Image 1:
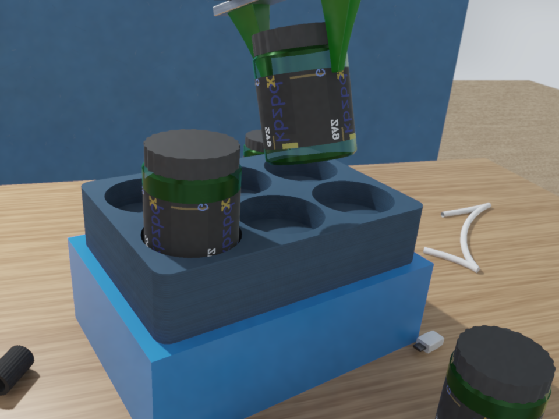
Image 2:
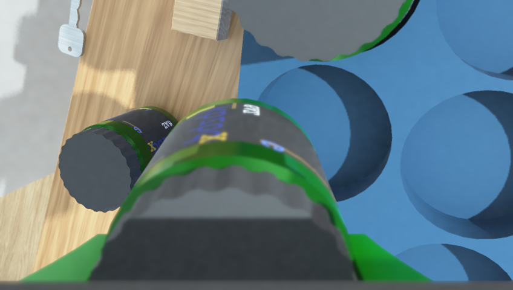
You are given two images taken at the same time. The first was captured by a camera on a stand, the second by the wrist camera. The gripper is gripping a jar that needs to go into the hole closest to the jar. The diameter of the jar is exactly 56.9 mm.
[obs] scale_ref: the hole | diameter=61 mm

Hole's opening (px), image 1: [280, 212]
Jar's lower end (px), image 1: [311, 158]
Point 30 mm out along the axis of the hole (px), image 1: [283, 171]
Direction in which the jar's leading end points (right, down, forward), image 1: [0.13, 0.97, 0.18]
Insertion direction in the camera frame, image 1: [-0.07, 0.91, 0.42]
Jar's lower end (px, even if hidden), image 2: [238, 176]
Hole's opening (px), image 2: [317, 136]
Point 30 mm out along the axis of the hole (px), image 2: [302, 157]
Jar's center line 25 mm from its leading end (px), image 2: [235, 205]
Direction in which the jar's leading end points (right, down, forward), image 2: [0.00, -0.29, 0.96]
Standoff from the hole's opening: 44.4 mm
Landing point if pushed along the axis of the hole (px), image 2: [273, 142]
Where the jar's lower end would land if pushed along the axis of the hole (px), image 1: [304, 222]

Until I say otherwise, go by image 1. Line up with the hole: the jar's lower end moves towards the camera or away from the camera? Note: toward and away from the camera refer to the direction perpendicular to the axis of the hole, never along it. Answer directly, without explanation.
Away

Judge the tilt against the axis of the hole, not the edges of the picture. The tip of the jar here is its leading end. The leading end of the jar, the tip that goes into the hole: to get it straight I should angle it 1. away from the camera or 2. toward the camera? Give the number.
1

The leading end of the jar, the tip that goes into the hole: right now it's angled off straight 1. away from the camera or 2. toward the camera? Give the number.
2

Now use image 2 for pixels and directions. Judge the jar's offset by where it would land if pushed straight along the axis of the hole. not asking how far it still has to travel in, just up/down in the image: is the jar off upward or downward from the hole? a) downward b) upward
a

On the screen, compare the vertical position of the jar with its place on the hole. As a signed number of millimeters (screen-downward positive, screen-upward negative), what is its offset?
+4.5 mm
